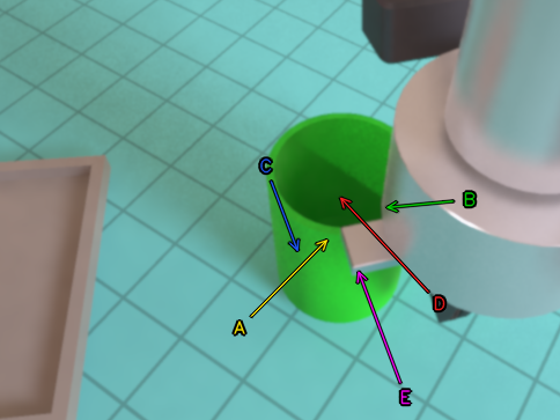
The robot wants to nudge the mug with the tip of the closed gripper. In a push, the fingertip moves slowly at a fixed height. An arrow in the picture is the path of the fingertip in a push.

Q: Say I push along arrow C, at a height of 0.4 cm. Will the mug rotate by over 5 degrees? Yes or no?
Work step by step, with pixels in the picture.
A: The push goes from [271, 181] to [297, 250].
In the picture, it goes mostly down.
The center of mass is at [350, 222]. Projected to the push's height, it's at [348, 256].
The push's line passes left of the center of mass.
Pushing down, left of the center of mass, turns it counterclockwise.
Answer: Yes
